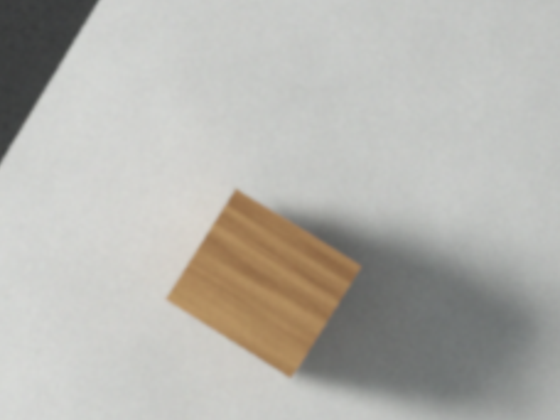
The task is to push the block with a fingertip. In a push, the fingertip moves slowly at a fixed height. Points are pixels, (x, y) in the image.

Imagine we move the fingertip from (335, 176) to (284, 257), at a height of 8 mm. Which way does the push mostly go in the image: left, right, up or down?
down

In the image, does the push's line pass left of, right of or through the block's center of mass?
Through it

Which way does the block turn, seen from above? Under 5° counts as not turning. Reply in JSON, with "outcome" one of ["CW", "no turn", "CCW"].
{"outcome": "no turn"}
